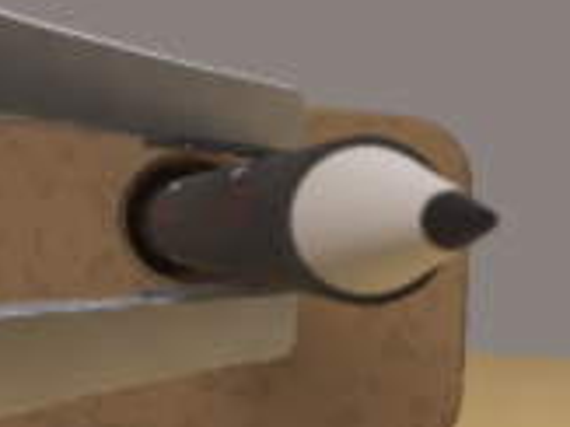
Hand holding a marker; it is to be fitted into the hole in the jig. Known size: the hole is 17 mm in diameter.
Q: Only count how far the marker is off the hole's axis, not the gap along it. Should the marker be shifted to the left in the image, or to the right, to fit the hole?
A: It should be shifted to the right.

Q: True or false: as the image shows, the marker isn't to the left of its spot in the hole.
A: False
